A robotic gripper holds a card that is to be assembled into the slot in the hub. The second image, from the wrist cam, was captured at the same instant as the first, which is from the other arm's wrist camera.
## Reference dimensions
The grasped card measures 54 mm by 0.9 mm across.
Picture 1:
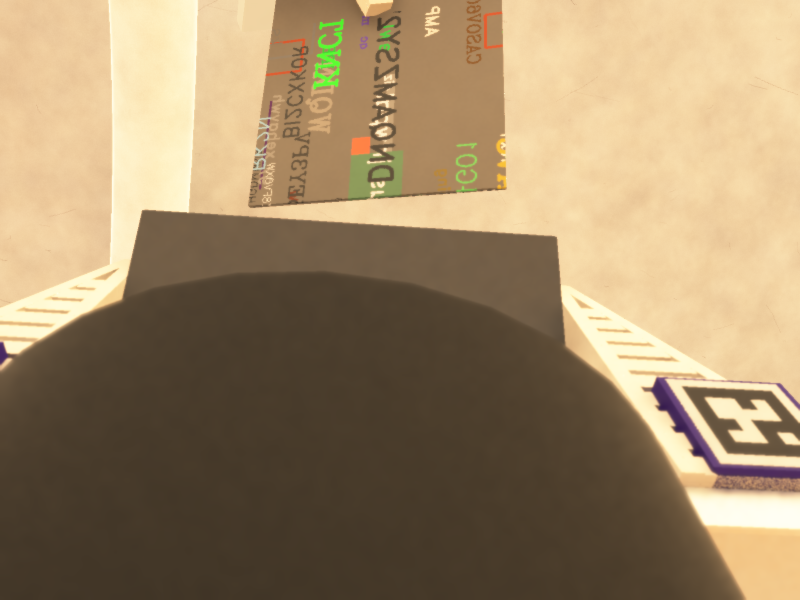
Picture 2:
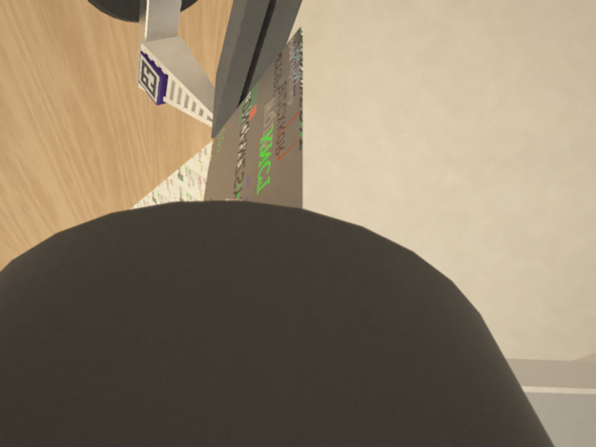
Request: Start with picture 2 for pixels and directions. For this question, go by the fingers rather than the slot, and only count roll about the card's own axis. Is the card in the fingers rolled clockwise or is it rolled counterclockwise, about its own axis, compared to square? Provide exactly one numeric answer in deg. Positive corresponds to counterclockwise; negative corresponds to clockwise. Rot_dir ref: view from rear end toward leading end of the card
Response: -30

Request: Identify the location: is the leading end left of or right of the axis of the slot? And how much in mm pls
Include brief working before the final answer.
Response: Leading end at [251, 91], slot at [256, 55]
Gap along the axis ≈ 9.8 mm
Pushed straight in, it lands at [252, 71]
Its miss has a component of 4.3 px left
Scale that way ≈ 3.09 px/mm
Offset = 4.3 / 3.09 = 1.4 mm
Answer: 1.4 mm left

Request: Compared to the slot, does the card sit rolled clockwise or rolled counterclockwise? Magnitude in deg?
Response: 16° clockwise

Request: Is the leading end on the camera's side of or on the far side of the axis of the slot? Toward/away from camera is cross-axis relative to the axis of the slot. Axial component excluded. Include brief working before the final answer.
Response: Picture 2: leading end at [251, 91], slot at [256, 55]
Picture 1: leading end at [371, 198], slot at [336, 239]
Let g be the gap along the axis, d the offset away from picture 2's camera, and s the offset to the right in picture 2
s ≈ -1.4 mm
In picture 2 it looks 10.8 mm out along the axis: 0.59 g + 0.81 d + 0.01 s = 10.8
In picture 1 it looks 8.8 mm out along the axis: 0.88 g - 0.09 d - 0.46 s = 8.8
Solving: g = 9.9 mm, d = 6.1 mm
Answer: far side

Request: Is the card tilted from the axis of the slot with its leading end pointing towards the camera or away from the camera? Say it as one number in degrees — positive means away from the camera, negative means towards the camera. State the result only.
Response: 1

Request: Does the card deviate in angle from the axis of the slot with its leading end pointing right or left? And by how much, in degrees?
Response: 3° right

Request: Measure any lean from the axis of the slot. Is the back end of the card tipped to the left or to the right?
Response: left
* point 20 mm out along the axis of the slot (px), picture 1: [343, 154]
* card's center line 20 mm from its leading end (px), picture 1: [376, 115]
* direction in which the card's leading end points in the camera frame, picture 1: [-0.04, 0.94, -0.33]
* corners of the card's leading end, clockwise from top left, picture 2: [297, 30], [299, 31], [216, 138], [214, 137]
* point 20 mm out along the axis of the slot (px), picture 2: [256, 98]
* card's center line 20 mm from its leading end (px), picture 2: [247, 136]
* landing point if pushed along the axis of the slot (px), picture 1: [368, 241]
